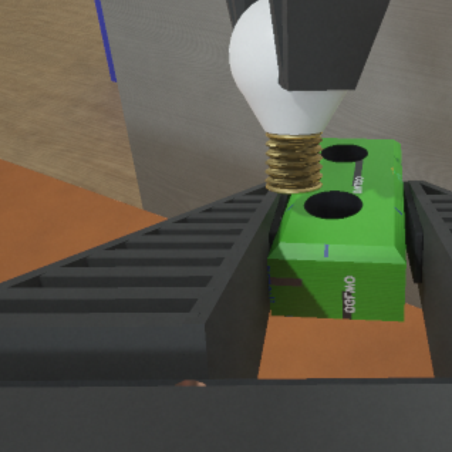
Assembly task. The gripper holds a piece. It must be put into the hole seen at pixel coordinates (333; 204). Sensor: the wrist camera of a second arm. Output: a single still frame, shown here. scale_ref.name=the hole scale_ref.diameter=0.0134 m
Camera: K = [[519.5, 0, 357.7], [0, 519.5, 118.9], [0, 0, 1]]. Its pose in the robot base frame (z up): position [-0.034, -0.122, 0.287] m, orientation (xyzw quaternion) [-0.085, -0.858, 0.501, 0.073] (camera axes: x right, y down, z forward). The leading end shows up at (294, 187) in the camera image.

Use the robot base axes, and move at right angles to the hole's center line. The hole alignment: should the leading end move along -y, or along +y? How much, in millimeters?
-y, 4.9 mm
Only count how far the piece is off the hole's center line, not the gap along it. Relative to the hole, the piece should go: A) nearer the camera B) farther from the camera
B
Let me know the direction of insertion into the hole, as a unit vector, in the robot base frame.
[0.00, 0.17, -0.99]
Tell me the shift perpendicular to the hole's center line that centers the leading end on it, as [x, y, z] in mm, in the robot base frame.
[-9.1, -4.9, -0.8]
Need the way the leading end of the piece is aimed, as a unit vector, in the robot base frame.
[0.06, 0.37, -0.93]
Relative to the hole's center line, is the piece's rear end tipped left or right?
right
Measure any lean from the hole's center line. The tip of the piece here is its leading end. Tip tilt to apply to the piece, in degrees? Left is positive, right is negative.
-2°
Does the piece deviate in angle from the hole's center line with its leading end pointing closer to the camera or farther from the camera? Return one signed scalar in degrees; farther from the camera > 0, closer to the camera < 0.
-12
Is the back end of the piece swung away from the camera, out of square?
Yes
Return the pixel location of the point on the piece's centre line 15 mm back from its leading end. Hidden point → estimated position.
(294, 115)
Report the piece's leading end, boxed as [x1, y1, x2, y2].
[266, 180, 321, 194]
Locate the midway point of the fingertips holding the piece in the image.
(290, 75)
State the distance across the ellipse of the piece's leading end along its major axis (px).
56 px
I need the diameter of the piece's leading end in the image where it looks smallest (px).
14 px
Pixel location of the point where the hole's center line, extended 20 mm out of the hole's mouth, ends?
(332, 120)
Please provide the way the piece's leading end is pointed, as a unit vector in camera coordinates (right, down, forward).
[-0.02, 0.99, 0.13]
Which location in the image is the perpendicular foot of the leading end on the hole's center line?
(333, 173)
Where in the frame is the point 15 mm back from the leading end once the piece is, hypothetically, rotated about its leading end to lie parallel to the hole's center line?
(291, 119)
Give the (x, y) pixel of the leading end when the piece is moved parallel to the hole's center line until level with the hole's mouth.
(295, 220)
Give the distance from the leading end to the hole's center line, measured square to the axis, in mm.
10.4 mm
